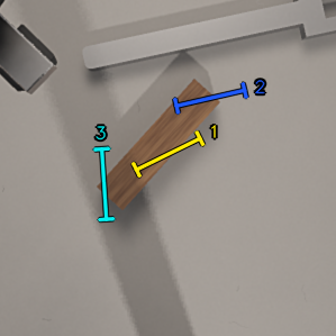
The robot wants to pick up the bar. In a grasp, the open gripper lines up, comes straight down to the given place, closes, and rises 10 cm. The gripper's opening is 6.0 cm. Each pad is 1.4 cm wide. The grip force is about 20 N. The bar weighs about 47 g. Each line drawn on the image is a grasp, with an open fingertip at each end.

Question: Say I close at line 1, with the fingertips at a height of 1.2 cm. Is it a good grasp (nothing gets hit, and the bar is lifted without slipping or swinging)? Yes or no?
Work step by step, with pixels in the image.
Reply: Open fingertips: (136, 169) and (199, 138)
Way in: a finger hits the bar at (126, 183).
Answer: No
